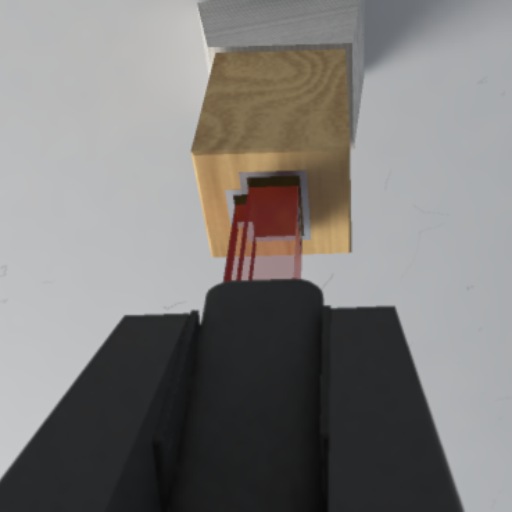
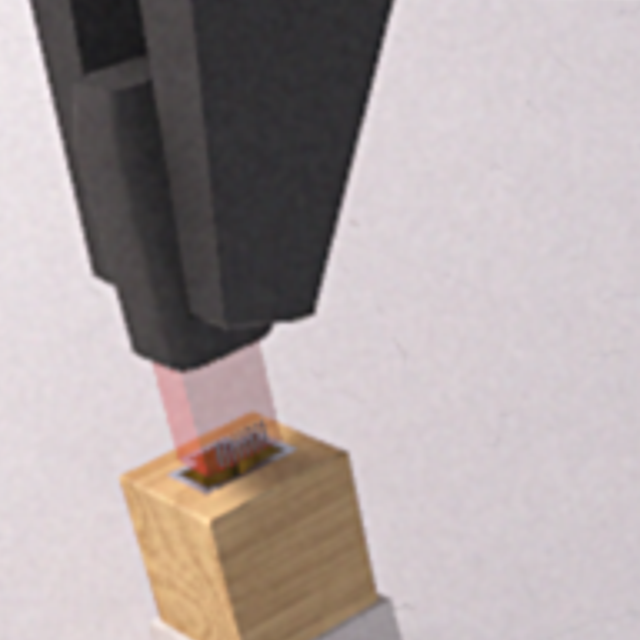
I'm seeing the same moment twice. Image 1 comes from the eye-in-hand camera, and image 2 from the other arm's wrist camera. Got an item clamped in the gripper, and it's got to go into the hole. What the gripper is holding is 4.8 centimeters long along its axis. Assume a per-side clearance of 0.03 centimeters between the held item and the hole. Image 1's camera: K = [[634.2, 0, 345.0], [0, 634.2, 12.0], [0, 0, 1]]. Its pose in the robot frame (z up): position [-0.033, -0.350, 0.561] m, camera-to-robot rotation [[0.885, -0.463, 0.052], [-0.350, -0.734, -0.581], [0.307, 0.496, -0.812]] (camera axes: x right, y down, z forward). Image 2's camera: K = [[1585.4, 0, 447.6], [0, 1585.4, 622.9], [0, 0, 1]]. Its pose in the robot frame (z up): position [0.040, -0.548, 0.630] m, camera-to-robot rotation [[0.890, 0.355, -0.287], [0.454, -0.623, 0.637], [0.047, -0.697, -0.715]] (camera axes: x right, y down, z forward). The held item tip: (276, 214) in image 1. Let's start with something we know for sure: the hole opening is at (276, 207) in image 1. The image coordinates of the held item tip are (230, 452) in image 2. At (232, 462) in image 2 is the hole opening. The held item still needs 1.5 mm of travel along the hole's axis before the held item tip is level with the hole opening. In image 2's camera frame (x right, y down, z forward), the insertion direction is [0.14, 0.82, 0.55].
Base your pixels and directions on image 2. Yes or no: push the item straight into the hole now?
Yes. It's lined up and straight, so guide it straight in.
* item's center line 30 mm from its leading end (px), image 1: (256, 457)
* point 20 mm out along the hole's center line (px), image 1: (265, 345)
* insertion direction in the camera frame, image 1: [-0.03, -0.53, 0.85]
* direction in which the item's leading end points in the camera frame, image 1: [-0.03, -0.53, 0.85]
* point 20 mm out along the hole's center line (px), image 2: (195, 316)
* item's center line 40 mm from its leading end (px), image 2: (152, 139)
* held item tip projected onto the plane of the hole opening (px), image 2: (233, 462)
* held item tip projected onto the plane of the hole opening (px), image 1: (277, 206)
